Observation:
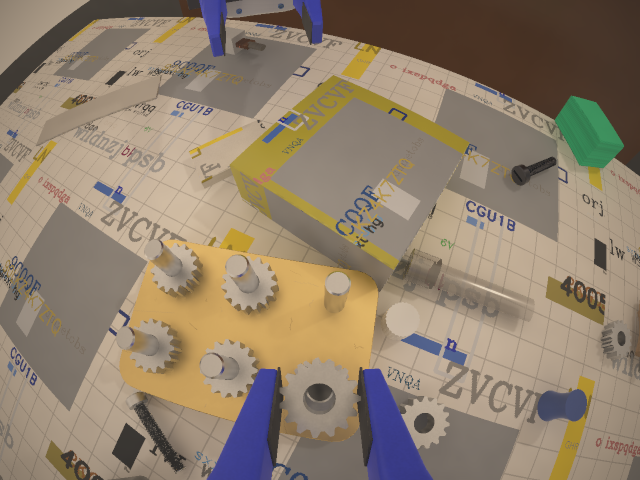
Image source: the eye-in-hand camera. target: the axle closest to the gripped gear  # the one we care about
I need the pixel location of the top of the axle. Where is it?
[319, 389]
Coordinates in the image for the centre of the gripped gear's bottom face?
[319, 396]
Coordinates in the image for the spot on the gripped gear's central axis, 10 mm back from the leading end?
[319, 398]
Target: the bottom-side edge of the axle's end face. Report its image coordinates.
[319, 401]
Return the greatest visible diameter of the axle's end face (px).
24 px
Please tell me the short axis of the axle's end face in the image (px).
23 px
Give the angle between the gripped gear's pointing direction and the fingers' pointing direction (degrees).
45 deg
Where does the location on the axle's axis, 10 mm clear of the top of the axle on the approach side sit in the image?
[319, 390]
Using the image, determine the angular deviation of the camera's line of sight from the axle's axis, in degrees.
1 deg
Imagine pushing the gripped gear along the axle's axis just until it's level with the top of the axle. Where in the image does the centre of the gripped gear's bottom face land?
[319, 396]
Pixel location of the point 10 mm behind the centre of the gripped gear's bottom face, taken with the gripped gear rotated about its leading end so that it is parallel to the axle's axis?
[319, 398]
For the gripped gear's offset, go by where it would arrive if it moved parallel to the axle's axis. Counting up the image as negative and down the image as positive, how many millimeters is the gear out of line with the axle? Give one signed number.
+2.8 mm
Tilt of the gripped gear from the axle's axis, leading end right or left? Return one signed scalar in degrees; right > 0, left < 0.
1
